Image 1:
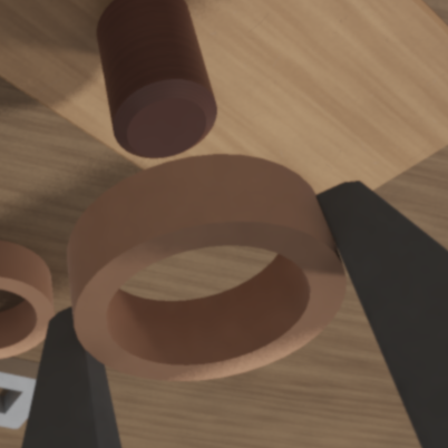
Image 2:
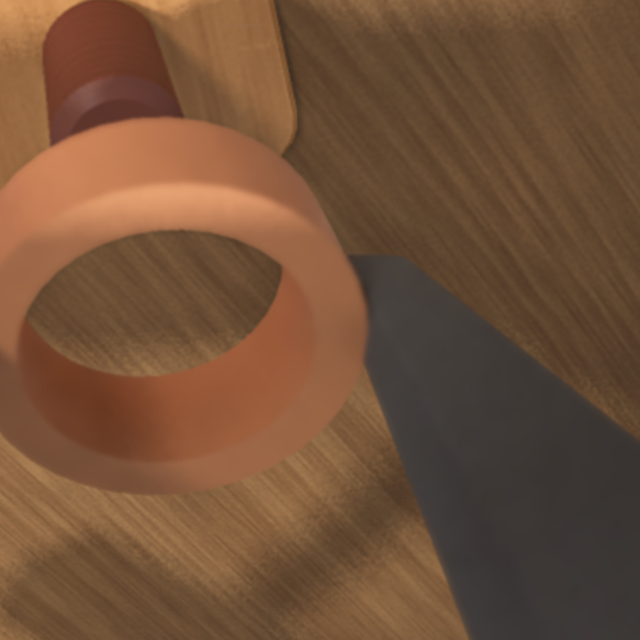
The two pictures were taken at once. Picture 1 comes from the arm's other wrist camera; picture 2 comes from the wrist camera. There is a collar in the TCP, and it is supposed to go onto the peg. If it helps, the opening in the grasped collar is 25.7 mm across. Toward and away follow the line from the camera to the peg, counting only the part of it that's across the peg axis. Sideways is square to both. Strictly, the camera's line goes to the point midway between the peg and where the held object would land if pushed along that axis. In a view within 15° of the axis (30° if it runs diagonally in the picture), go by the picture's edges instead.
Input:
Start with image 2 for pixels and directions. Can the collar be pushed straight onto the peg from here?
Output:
Yes. It's lined up and straight, so push it straight on.
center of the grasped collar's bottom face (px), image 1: x=190, y=244
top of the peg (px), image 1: x=166, y=129
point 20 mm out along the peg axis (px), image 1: x=187, y=221
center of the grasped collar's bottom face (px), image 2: x=147, y=273
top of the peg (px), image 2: x=119, y=145
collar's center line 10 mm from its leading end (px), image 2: x=162, y=340
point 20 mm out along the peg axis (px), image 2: x=140, y=240
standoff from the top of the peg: 25 mm
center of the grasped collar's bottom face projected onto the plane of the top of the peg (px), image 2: x=121, y=150
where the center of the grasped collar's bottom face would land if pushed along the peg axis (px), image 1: x=163, y=126
